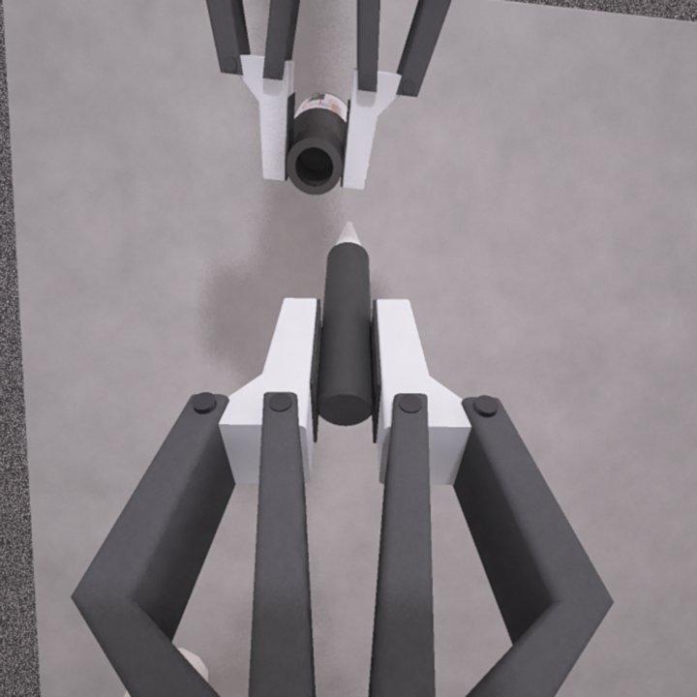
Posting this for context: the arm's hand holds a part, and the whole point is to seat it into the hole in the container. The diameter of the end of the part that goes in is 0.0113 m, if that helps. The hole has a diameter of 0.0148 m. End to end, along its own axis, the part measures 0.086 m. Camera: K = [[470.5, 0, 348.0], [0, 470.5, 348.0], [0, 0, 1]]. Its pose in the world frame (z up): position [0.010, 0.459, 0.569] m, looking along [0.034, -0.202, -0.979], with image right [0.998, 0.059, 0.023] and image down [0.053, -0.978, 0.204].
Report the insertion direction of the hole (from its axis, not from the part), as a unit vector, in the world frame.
[0.00, 0.41, -0.91]
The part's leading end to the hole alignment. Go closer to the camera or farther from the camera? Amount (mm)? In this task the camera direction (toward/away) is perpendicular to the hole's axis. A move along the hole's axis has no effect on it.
11.7 mm closer
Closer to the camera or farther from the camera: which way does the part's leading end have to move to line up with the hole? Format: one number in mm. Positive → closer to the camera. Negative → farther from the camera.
11.7
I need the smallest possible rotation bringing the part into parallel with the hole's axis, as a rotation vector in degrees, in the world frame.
[-8, 0, 0]
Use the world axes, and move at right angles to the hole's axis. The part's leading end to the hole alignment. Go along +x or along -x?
-x
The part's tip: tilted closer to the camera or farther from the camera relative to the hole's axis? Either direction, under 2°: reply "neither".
Closer
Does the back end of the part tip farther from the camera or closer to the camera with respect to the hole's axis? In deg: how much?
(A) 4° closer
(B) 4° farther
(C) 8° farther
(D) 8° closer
C
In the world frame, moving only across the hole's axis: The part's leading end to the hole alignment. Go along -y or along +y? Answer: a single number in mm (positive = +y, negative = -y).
11.5
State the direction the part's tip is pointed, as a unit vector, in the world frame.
[0.00, 0.53, -0.85]
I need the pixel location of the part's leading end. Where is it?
[348, 223]
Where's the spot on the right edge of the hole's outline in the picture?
[333, 169]
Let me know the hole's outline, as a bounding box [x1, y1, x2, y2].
[295, 147, 333, 186]
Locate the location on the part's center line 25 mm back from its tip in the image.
[348, 262]
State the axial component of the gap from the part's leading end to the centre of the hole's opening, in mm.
23.6
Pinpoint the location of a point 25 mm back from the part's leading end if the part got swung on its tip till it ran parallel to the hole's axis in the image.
[348, 252]
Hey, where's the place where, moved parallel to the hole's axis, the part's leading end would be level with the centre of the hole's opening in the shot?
[348, 202]
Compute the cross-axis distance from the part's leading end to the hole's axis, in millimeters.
19.0
